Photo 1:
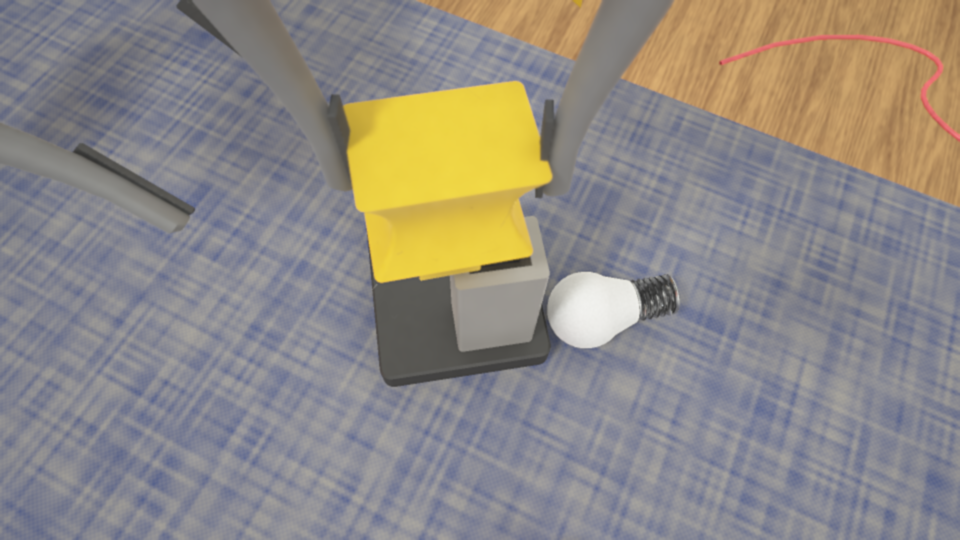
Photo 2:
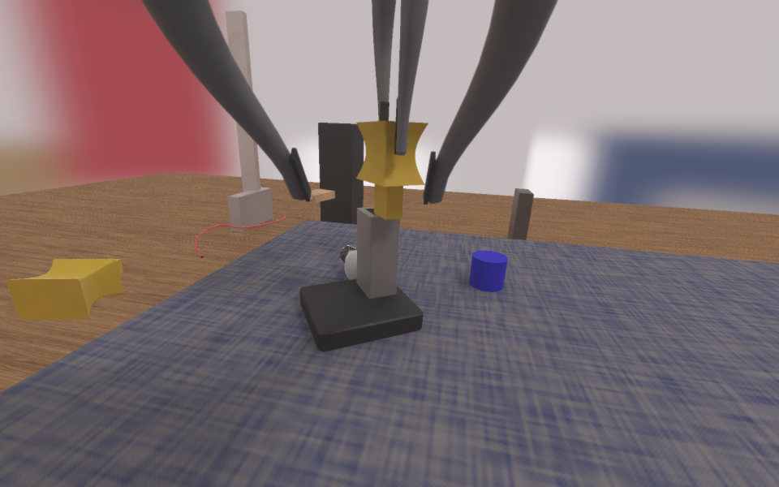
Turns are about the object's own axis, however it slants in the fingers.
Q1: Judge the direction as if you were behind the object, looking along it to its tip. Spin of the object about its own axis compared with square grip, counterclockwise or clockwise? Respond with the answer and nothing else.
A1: Counterclockwise
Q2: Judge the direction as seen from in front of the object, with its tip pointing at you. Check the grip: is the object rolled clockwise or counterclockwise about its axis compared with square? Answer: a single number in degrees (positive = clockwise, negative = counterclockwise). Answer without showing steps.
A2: +14
